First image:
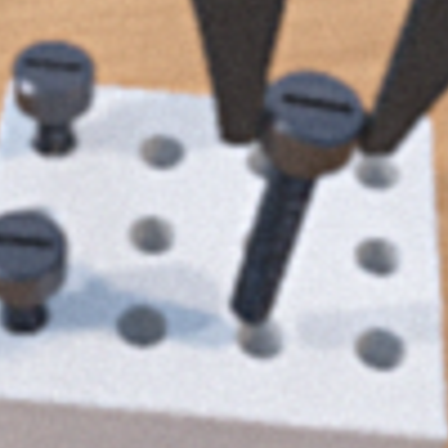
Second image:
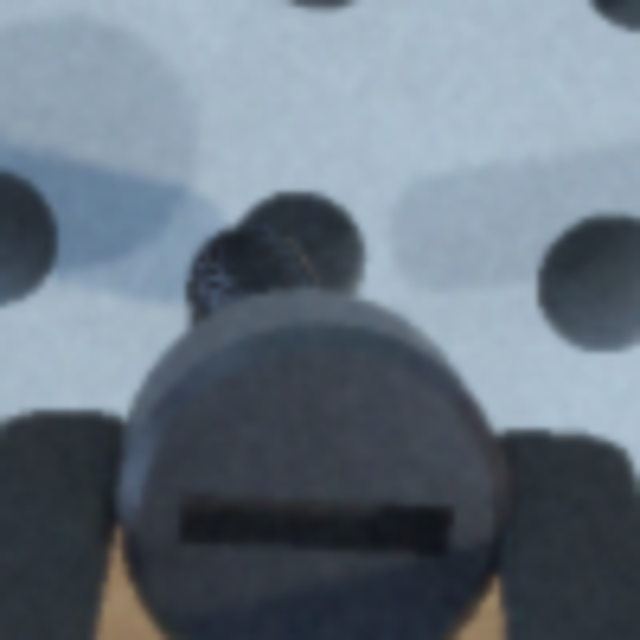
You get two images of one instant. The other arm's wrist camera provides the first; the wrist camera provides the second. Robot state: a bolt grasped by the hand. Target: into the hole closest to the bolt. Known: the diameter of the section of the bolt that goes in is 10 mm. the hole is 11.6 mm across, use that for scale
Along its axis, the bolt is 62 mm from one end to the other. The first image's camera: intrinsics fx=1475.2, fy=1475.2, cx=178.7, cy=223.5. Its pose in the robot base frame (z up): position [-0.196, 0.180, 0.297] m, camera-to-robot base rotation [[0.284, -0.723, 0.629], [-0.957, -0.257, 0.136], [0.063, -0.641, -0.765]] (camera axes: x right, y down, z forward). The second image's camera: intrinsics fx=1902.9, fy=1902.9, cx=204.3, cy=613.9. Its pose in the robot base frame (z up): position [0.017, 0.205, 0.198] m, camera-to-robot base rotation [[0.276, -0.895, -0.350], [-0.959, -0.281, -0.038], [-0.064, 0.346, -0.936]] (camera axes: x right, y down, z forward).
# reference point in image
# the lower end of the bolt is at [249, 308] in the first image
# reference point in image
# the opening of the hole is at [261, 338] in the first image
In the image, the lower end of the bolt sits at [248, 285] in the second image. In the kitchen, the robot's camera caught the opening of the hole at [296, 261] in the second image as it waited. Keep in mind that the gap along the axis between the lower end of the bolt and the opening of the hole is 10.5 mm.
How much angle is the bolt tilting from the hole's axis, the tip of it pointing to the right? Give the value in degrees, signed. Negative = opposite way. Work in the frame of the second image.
-5

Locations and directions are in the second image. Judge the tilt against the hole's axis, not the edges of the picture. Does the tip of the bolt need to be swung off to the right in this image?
Yes.

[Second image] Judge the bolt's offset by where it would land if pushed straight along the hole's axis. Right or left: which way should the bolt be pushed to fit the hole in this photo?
It should be pushed to the right.
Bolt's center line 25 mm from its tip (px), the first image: [274, 233]
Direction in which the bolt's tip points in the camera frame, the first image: [-0.16, 0.63, 0.76]
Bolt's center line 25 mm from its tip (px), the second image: [268, 355]
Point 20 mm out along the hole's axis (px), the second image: [291, 308]
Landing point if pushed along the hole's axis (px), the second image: [253, 261]
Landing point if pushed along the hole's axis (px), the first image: [244, 337]
